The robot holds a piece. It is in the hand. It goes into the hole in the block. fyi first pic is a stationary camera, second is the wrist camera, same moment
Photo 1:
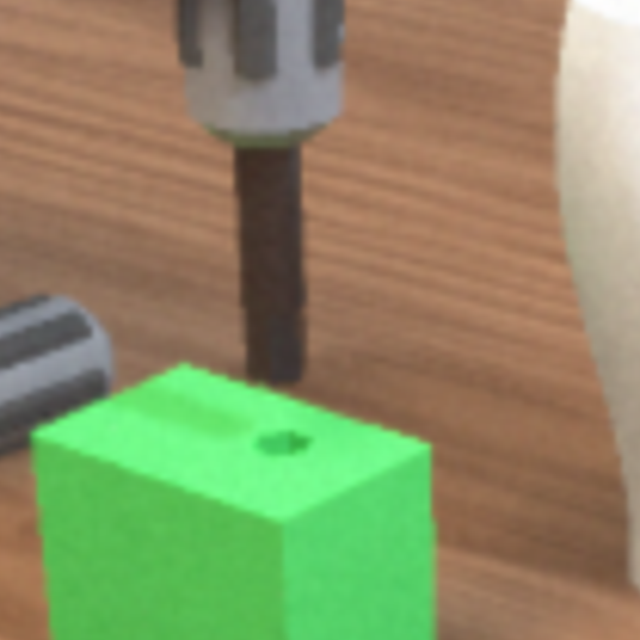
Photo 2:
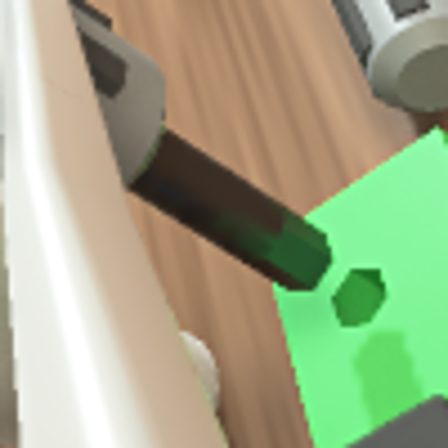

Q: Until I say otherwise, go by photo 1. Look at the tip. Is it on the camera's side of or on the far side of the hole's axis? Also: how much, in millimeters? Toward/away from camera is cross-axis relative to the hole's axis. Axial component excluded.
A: 0.1 mm to the camera's side

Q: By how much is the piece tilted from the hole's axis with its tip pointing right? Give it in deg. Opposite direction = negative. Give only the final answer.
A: -0.2

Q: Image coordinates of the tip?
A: [277, 375]

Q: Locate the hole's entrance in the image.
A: [281, 443]

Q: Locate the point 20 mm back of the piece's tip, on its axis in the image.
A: [270, 229]

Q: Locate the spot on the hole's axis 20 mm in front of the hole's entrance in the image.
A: [274, 301]

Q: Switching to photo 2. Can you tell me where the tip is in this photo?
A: [309, 264]

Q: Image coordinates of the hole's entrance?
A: [359, 296]

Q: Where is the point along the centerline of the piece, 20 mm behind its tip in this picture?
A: [198, 192]

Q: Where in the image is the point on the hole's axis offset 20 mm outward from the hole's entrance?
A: [253, 228]

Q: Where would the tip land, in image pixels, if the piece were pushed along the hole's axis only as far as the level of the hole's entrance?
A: [360, 296]

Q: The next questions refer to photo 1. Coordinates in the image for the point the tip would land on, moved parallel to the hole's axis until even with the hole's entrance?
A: [281, 444]
